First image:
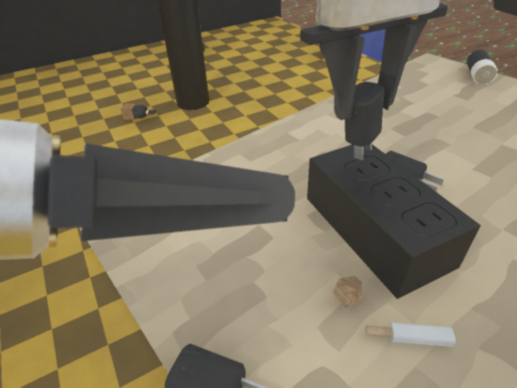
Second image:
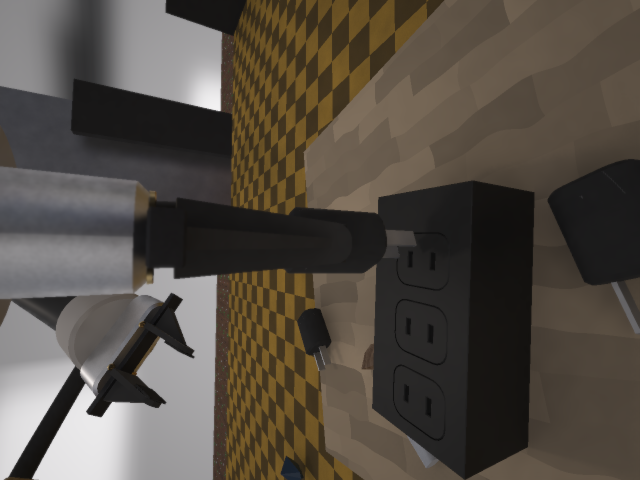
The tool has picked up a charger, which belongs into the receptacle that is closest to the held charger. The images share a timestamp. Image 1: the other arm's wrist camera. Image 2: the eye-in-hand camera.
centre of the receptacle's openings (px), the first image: x=367, y=167
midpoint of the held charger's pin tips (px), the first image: x=362, y=154
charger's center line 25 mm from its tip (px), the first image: x=363, y=125
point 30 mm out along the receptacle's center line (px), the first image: x=373, y=132
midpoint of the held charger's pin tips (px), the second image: x=405, y=245
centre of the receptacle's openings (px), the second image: x=420, y=260
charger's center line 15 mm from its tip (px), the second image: x=374, y=244
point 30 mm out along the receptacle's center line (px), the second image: x=365, y=260
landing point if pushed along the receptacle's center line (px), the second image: x=420, y=245
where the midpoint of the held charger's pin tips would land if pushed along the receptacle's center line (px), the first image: x=361, y=163
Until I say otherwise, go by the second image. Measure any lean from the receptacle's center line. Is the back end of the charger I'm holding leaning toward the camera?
No.
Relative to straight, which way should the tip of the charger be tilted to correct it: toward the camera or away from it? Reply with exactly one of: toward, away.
away
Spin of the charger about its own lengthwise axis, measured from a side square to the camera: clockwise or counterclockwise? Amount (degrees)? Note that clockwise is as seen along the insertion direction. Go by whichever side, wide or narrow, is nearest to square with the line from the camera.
25 deg counterclockwise
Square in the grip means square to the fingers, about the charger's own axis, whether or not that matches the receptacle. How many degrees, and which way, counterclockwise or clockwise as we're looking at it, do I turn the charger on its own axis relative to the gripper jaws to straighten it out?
25 degrees clockwise
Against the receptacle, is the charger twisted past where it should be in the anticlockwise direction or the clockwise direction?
anticlockwise
